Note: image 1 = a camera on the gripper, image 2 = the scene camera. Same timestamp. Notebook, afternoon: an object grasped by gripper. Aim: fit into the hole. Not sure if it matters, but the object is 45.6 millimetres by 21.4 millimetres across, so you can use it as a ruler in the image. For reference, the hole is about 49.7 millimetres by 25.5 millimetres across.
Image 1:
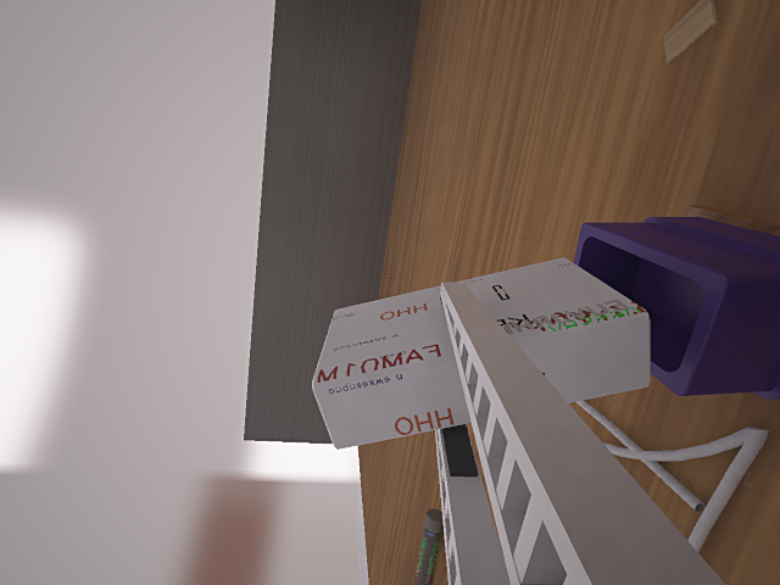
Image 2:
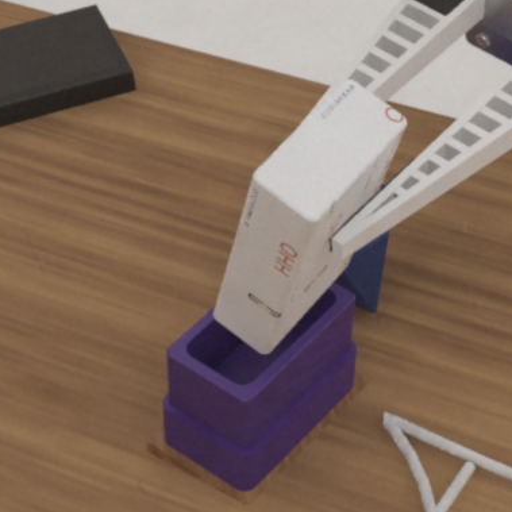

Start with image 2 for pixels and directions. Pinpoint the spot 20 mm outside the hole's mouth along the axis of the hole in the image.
(263, 278)
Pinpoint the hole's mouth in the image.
(262, 322)
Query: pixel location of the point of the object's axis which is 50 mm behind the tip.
(312, 203)
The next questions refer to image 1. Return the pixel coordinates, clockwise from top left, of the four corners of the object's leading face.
(564, 257), (649, 312), (650, 387), (569, 311)
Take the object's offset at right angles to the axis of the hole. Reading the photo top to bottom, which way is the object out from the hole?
Toward the bottom
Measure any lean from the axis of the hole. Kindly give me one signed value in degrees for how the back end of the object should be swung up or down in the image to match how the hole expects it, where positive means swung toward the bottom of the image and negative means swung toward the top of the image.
-11.4°
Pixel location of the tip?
(600, 312)
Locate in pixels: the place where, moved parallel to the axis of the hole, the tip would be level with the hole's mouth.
(637, 311)
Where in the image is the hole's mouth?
(623, 295)
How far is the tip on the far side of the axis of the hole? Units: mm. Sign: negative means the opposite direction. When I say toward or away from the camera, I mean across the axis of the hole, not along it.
-5.2
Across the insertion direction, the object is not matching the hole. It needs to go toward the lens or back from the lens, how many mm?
Back from the lens, 5.2 mm.
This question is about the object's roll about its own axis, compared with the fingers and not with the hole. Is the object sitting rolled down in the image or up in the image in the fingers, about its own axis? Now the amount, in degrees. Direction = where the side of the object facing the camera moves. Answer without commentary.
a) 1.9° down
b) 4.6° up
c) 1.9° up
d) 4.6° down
b
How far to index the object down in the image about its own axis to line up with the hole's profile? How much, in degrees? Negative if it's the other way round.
2.3
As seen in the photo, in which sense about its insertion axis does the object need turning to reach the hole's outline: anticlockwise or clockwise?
clockwise
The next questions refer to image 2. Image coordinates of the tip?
(281, 288)
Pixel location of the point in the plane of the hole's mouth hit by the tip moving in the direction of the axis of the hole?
(281, 313)
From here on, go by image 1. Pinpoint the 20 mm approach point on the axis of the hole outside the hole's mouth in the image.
(561, 296)
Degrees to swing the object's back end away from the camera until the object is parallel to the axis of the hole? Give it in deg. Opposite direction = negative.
-11.6
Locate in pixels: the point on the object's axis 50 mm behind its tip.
(428, 349)
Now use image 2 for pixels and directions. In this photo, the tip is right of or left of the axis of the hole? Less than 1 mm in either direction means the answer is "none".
Right
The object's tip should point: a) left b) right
b
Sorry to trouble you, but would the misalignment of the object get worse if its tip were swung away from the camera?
Yes
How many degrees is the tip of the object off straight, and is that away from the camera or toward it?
13.6°, away from the camera
